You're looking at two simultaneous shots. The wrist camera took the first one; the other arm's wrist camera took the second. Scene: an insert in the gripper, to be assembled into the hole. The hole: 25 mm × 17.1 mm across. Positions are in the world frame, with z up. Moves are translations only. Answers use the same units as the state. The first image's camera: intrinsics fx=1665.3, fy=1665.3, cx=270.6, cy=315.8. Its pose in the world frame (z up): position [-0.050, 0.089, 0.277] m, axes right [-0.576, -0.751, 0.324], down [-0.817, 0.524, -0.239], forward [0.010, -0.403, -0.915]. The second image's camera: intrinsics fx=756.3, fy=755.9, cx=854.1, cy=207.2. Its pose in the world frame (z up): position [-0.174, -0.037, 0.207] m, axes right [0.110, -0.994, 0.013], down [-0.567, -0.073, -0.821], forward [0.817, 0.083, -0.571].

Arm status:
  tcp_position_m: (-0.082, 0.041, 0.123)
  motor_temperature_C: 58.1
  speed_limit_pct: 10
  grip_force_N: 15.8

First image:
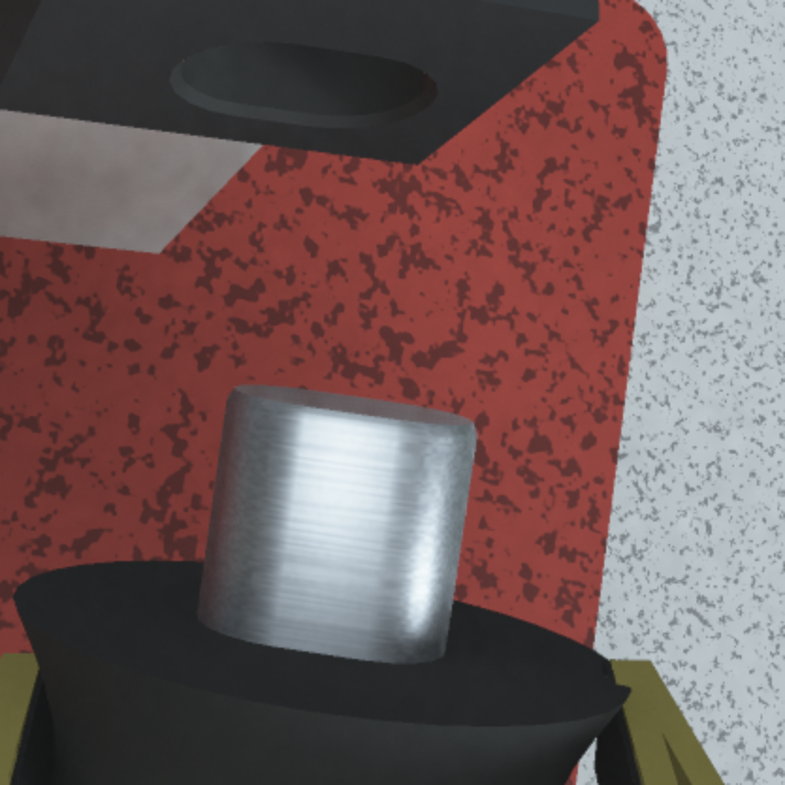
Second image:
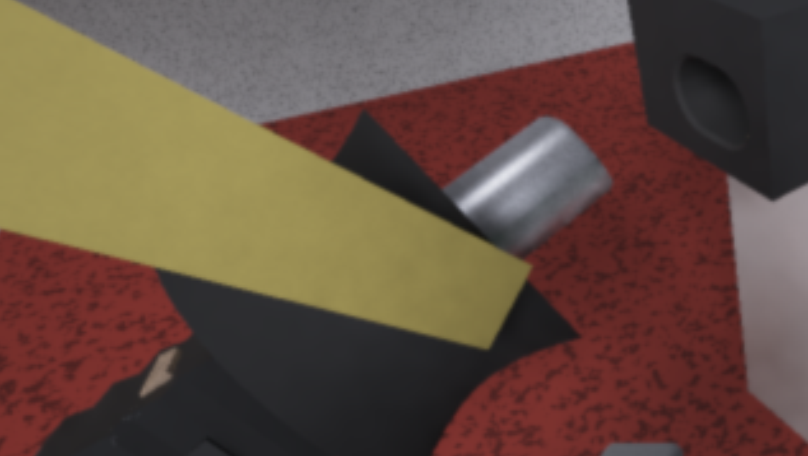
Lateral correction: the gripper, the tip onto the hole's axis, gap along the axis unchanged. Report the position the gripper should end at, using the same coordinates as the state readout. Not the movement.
(-0.080, 0.044, 0.120)
